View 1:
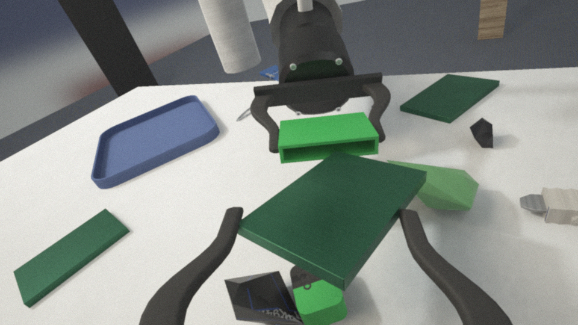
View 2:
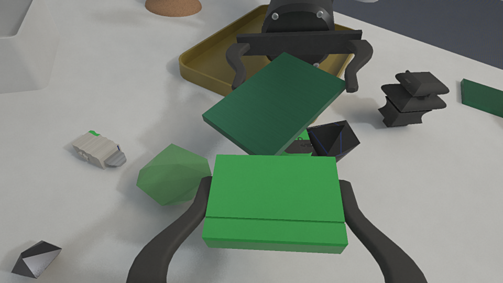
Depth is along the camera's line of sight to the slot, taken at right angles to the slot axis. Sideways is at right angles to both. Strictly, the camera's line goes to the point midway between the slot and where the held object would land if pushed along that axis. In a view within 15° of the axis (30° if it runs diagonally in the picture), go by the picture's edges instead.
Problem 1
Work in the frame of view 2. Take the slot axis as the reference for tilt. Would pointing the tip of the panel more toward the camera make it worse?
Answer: No
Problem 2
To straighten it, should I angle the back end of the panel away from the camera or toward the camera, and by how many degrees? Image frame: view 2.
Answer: Away from the camera, 7 degrees
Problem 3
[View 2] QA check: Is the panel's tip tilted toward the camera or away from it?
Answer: The tip is tilted 7° away from the camera.
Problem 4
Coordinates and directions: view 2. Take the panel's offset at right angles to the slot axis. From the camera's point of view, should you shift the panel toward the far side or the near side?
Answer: The near side
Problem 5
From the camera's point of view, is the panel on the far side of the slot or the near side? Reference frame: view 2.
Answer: The far side
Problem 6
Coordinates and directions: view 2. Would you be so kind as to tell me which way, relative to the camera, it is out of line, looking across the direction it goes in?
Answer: Away from the camera
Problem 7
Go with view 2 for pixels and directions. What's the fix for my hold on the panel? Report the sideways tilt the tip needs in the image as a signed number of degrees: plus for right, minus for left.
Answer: 39°
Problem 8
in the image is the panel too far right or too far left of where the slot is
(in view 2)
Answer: too far left
